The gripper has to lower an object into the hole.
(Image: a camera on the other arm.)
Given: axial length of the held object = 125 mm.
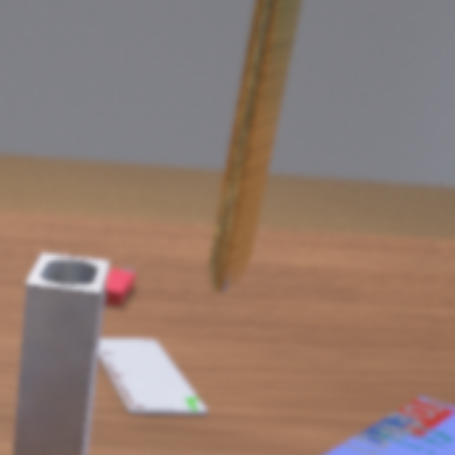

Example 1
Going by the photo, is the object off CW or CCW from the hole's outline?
It's off 27° CW.

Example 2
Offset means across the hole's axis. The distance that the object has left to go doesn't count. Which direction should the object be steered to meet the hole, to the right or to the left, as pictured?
It should be steered to the left.

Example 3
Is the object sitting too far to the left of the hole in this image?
No

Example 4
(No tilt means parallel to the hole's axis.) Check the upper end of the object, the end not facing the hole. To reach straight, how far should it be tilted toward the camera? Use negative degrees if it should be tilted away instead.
-7°
